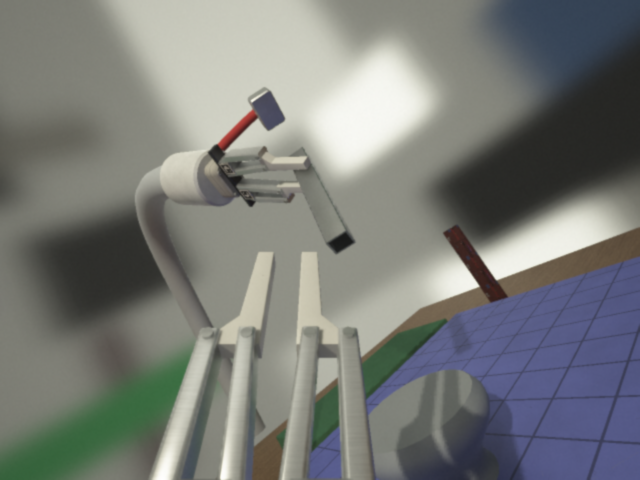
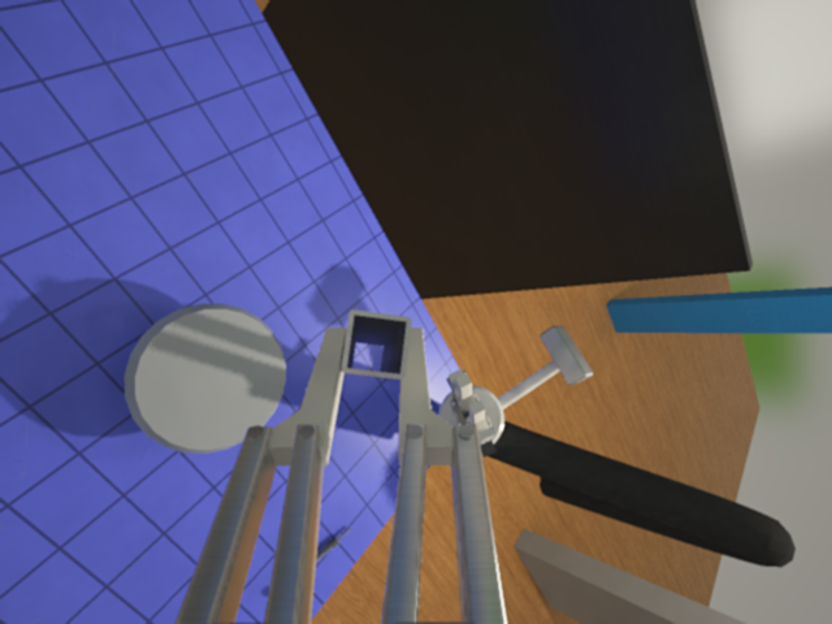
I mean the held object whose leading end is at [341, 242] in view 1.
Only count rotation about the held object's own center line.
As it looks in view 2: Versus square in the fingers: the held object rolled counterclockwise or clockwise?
clockwise
